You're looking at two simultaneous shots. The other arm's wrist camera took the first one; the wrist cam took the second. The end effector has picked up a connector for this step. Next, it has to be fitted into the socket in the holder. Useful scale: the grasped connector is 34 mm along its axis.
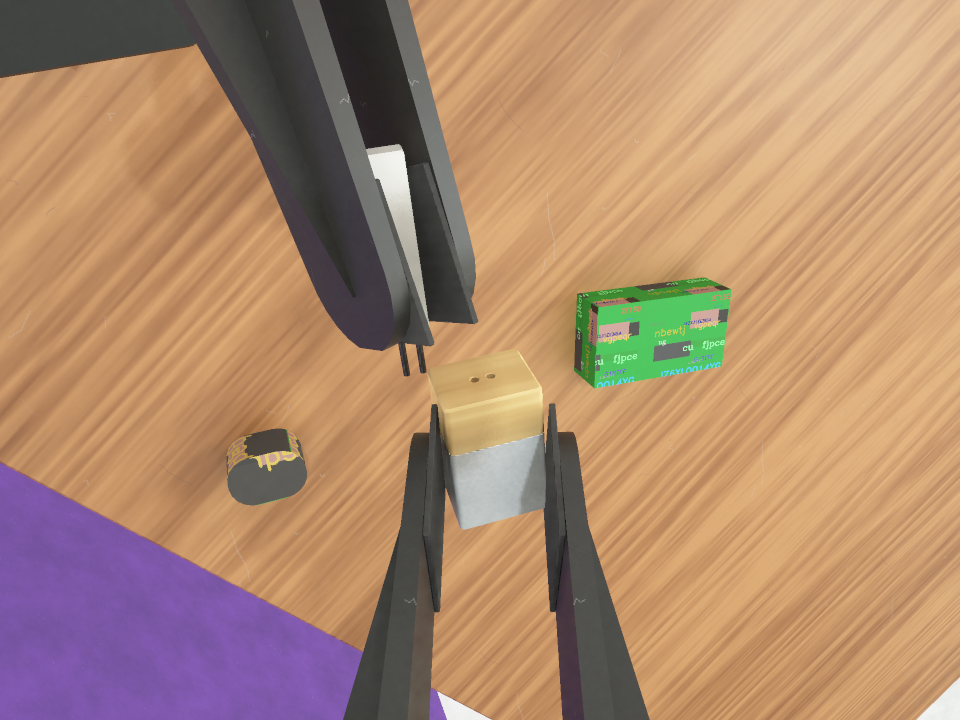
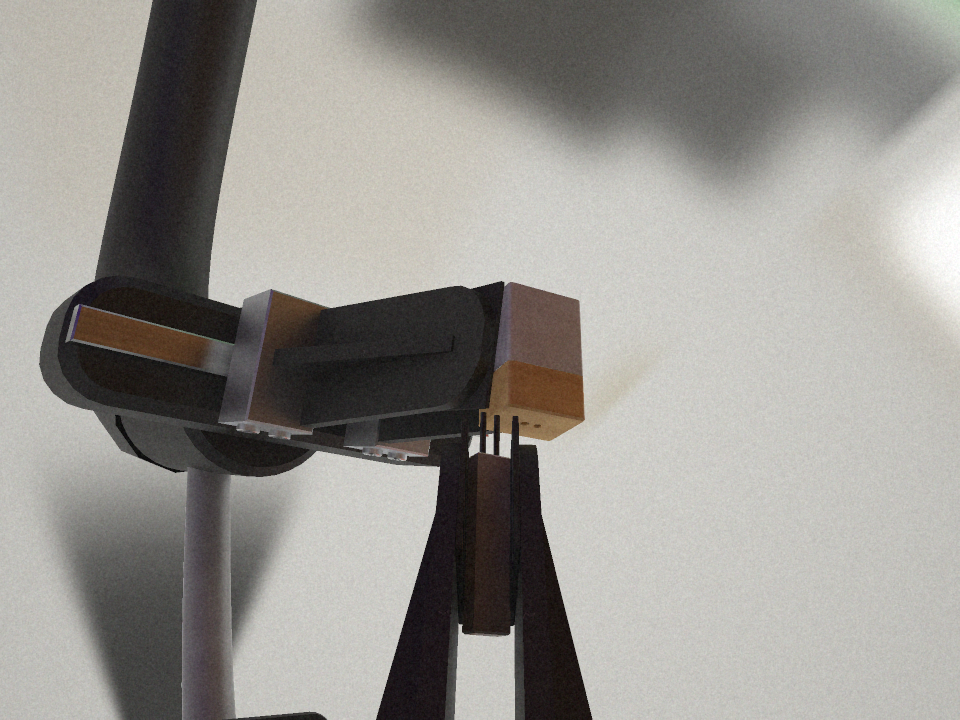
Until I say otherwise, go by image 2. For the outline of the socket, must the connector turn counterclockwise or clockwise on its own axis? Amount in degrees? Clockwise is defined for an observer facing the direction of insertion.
4 deg counterclockwise

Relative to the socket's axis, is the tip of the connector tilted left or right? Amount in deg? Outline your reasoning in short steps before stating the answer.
Tip at [490, 414]
30 mm back along its center line: [486, 604]
If it were straight, that would be at [486, 604]
The difference has a component of 0.0 px right
At about 6.8 px/mm, that's 0.0 / 6.8 = 0.0 mm
Its tail end leans asin(0.0 / 30) = 0° that way
Answer: 0 deg

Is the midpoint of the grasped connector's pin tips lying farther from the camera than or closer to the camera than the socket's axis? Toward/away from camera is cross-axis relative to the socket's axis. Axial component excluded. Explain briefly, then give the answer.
Image 2: tip at [490, 414], socket at [530, 425]
Image 1: tip at [415, 373], socket at [482, 377]
Let g be the gap along the axis, d the offset away from image 2's camera, and s the offset to the right in image 2
s ≈ -6.9 mm
In image 2 it looks -1.7 mm out along the axis: 0.94 g + 0.35 d + 0.01 s = -1.7
In image 1 it looks 1.7 mm out along the axis: 0.83 g - 0.43 d + 0.36 s = 1.7
Solving: g = 1.1 mm, d = -7.6 mm
Answer: Closer

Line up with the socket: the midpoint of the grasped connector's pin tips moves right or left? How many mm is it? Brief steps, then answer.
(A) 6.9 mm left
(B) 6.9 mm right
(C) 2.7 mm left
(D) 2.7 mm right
Tip at [490, 414], socket at [530, 425]
Gap along the axis ≈ 1.1 mm
Pushed straight in, it lands at [490, 408]
Its miss has a component of 40.6 px left
Scale that way ≈ 5.87 px/mm
Offset = 40.6 / 5.87 = 6.9 mm
Answer: B

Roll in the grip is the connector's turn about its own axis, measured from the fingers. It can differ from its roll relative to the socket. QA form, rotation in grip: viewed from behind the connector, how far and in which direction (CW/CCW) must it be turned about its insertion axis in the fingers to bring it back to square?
29° CCW

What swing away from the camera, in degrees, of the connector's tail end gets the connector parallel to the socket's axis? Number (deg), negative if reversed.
0
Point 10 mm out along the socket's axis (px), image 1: [476, 320]
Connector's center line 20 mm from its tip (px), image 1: [395, 252]
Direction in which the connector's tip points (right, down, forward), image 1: [0.09, 0.84, 0.54]
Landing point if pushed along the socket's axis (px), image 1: [416, 379]

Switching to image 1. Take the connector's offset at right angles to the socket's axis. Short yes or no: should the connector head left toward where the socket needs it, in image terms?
No

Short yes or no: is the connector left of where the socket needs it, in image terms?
Yes

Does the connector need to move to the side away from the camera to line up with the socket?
No

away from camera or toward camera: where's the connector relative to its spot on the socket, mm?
away from camera, 2.0 mm
